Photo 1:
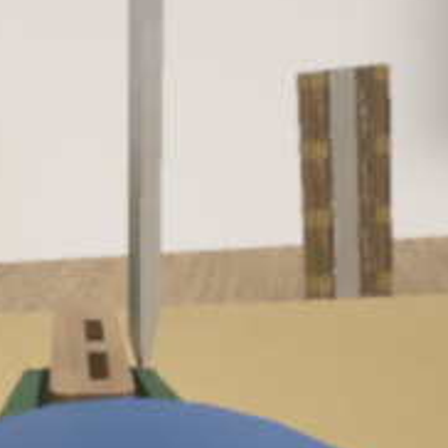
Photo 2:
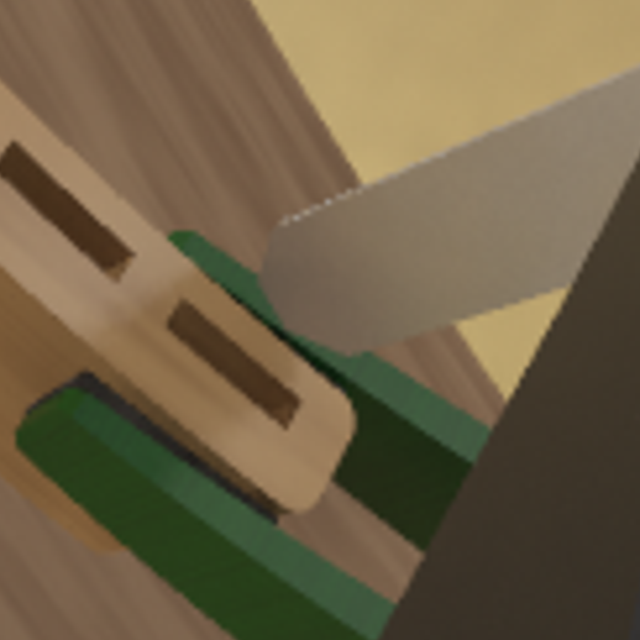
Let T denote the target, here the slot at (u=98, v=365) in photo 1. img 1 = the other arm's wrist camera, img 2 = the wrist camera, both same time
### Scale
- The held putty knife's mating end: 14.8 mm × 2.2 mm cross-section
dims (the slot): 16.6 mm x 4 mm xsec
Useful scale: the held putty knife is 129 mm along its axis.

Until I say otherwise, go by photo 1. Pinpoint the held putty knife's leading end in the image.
[144, 363]

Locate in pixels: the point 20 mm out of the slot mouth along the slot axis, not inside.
[98, 261]

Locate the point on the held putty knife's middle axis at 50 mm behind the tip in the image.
[146, 89]

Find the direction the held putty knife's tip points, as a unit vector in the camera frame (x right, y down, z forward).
[0.02, 0.96, 0.30]

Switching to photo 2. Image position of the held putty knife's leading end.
[275, 303]

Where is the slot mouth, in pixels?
[234, 364]

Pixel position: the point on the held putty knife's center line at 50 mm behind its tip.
[597, 182]

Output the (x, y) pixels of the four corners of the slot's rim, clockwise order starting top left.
[182, 296], [303, 400], [286, 430], [163, 326]

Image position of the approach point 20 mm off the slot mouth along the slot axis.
[341, 323]

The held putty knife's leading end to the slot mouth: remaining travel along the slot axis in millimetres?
0 mm

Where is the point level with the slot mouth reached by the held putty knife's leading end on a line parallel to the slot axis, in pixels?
[274, 303]

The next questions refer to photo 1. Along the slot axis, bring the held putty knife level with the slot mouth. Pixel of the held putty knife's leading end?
[144, 365]

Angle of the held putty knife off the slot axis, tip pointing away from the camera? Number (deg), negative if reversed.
1

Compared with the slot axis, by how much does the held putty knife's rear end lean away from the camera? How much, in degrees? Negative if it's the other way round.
-1

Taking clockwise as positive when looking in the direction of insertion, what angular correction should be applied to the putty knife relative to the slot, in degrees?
-20°

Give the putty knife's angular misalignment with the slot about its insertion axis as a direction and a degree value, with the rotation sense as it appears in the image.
clockwise 20 deg
